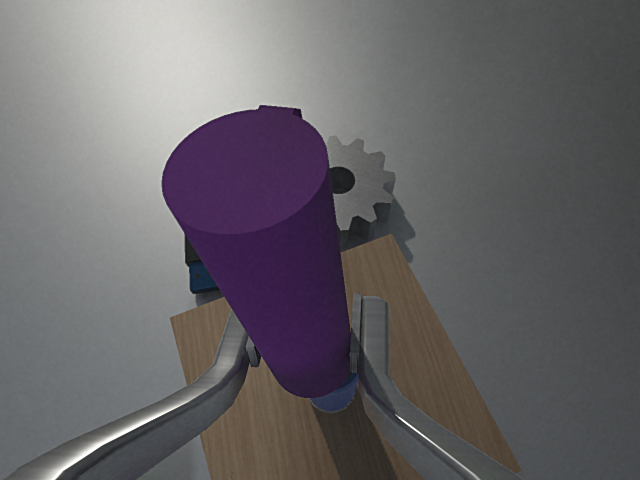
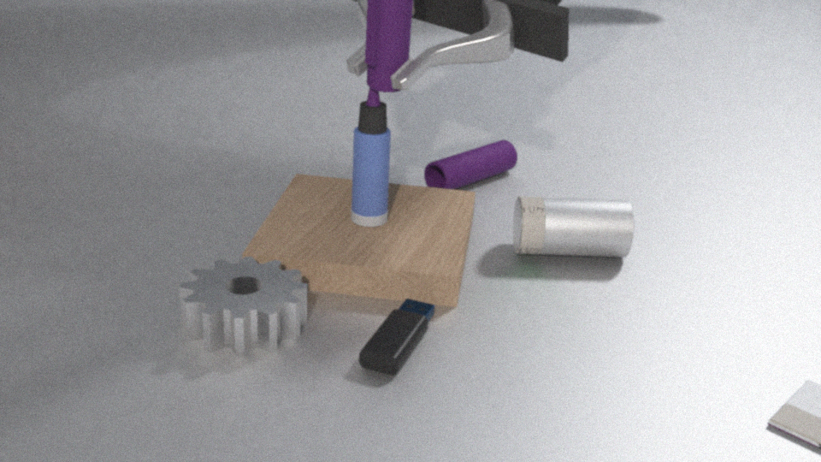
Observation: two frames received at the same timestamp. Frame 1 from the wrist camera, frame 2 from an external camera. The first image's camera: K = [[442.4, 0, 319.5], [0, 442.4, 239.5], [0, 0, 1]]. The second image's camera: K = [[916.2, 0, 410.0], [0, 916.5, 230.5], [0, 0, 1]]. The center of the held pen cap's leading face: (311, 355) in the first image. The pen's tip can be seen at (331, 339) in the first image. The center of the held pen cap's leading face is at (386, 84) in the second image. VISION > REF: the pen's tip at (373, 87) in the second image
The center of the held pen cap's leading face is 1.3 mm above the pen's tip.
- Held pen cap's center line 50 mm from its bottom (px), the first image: (256, 200)
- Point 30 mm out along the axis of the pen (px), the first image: (331, 286)
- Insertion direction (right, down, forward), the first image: [0.02, 0.46, 0.89]
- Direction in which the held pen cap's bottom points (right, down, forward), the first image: [0.11, 0.56, 0.82]
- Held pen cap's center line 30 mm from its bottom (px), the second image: (390, 15)
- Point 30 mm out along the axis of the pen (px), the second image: (376, 15)
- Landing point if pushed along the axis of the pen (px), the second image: (386, 87)
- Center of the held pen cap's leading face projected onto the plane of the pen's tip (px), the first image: (312, 357)
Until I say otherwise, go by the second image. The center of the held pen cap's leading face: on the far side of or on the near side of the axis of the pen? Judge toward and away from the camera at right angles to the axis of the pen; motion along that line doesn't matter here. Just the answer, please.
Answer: Far side
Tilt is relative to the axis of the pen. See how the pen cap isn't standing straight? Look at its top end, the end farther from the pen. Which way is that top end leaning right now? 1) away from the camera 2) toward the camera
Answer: 2
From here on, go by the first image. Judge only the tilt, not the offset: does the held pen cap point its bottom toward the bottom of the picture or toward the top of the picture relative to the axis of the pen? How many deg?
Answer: Down, 7 deg
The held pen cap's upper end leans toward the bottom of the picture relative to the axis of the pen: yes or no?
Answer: No
